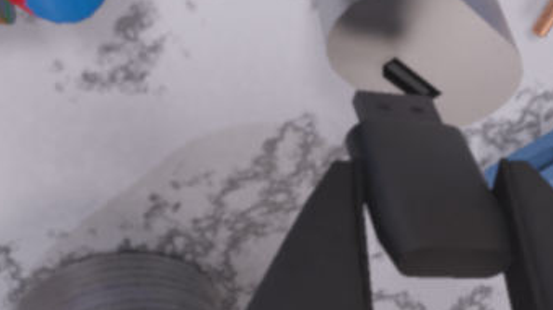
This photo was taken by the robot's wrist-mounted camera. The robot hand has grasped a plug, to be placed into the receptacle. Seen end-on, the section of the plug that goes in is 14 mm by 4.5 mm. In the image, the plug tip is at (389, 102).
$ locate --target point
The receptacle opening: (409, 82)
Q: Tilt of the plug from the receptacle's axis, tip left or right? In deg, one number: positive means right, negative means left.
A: -7
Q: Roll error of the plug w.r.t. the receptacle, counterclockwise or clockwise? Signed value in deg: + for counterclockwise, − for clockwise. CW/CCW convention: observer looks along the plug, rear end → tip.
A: 30
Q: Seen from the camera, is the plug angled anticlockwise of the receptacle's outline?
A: Yes
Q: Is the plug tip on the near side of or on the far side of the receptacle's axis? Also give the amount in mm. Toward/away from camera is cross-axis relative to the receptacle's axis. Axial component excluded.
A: 6.0 mm to the near side
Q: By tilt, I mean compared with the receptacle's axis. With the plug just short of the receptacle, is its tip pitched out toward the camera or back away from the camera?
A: Back away from the camera
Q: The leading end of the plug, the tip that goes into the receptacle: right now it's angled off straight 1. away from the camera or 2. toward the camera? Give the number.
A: 1
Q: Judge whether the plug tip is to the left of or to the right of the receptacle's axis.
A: left
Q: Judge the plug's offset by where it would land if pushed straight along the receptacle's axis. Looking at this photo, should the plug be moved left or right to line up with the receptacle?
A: It should be moved right.
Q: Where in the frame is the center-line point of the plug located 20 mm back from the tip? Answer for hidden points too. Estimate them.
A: (423, 185)
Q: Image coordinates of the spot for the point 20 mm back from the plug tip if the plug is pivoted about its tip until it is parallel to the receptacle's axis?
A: (410, 194)
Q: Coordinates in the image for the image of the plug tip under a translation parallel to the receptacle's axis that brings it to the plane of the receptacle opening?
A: (380, 65)
